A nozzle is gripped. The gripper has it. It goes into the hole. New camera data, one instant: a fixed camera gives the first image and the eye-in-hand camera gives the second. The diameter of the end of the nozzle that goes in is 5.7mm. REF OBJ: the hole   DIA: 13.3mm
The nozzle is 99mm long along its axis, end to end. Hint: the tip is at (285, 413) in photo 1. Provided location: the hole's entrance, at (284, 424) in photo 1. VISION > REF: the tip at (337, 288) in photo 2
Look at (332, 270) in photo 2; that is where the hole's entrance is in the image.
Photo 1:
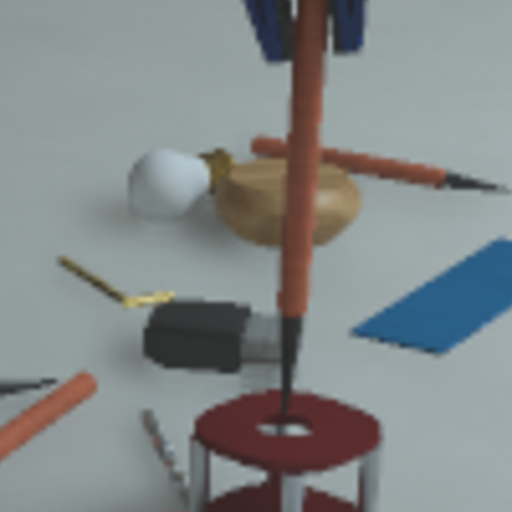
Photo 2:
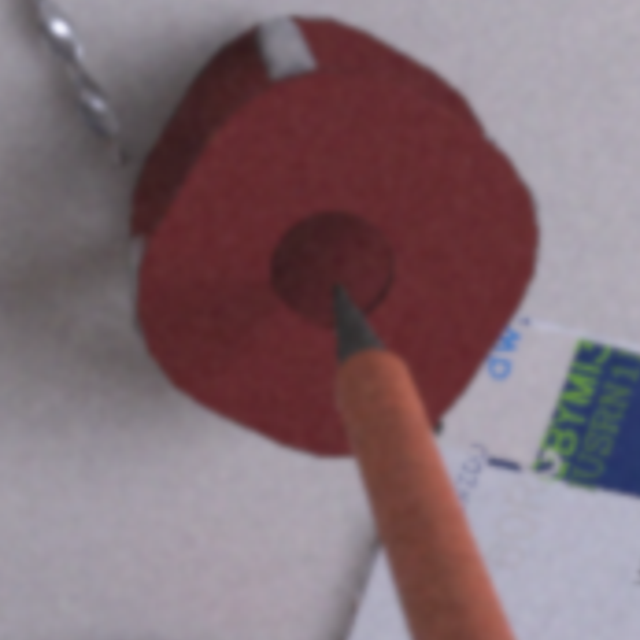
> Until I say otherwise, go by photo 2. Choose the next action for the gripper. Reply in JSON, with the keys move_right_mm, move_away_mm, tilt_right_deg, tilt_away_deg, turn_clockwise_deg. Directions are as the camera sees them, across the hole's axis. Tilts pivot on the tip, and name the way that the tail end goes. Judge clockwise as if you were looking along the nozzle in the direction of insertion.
{"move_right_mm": 0.2, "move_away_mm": -0.8, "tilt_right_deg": 0, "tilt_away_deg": 0, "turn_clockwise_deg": 0}
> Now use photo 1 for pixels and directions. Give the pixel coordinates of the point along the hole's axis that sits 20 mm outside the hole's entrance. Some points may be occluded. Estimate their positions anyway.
(290, 342)
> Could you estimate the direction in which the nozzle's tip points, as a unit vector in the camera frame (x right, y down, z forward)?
[-0.02, 0.87, 0.49]
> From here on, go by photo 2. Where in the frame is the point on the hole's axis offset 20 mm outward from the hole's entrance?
(358, 342)
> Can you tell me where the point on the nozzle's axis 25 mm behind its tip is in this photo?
(371, 384)
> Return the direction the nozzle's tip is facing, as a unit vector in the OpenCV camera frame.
[-0.18, -0.32, 0.93]
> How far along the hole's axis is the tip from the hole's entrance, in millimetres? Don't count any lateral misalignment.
3.1 mm
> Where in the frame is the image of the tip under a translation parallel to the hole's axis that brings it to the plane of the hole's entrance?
(333, 277)
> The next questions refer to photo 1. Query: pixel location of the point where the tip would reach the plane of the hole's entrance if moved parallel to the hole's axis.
(284, 425)
